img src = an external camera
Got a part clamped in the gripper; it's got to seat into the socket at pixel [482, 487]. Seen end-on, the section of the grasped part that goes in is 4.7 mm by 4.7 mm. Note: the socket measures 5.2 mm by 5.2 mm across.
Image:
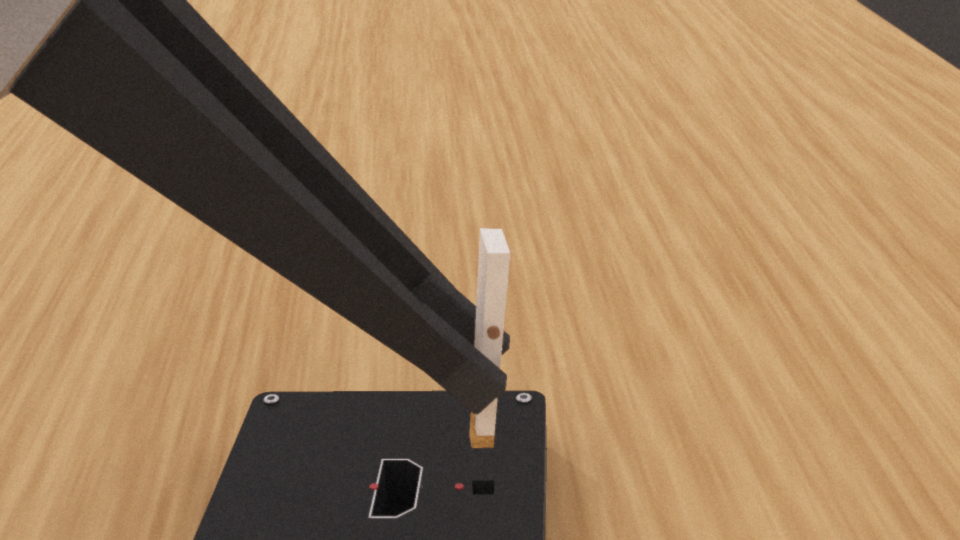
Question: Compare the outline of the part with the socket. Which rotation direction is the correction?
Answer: Clockwise
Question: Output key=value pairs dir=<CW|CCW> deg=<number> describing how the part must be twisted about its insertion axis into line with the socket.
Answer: dir=CW deg=10
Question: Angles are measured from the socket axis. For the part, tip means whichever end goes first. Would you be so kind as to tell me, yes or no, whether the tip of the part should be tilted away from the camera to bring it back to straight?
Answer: Yes
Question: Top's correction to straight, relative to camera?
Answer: 3° toward the camera.
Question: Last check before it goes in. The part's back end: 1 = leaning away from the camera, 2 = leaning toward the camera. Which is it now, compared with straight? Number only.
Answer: 1
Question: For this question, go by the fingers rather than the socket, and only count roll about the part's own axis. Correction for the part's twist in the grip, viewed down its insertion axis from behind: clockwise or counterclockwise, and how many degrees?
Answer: Clockwise 10°
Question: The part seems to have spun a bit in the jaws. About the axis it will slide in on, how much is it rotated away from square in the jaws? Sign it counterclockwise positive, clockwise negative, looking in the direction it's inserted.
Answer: 10°
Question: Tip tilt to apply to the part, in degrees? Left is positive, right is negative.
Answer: -6°
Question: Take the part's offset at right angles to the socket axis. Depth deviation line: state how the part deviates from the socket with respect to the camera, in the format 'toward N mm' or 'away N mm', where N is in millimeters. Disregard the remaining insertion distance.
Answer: toward 7.9 mm
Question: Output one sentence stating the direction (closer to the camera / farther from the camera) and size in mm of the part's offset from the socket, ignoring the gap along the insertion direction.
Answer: The part is 7.9 mm closer to the camera.
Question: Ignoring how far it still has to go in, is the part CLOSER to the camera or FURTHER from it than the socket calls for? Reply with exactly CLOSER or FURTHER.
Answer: CLOSER
